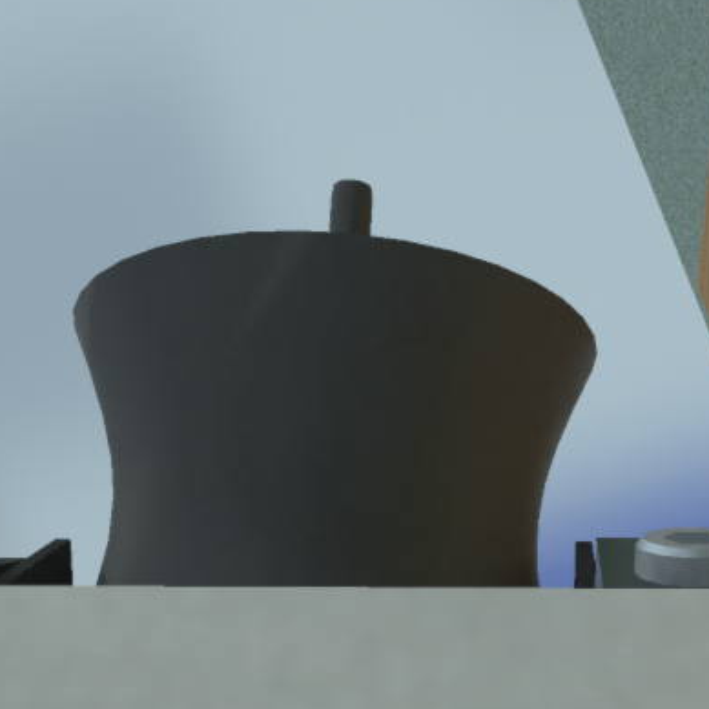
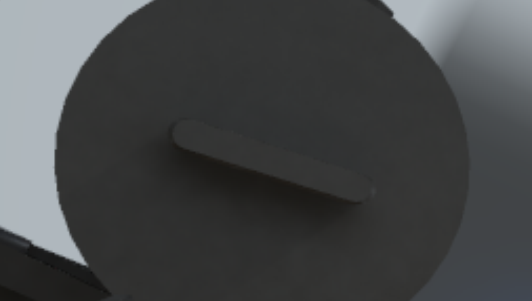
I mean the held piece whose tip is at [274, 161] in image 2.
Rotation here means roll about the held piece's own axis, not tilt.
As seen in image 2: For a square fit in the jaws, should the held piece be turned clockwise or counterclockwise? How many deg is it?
Clockwise, 9 degrees

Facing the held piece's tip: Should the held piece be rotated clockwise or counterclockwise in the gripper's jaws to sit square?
Clockwise

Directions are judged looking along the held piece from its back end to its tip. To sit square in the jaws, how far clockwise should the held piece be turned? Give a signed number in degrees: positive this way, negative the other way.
-9

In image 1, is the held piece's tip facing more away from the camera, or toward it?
Away
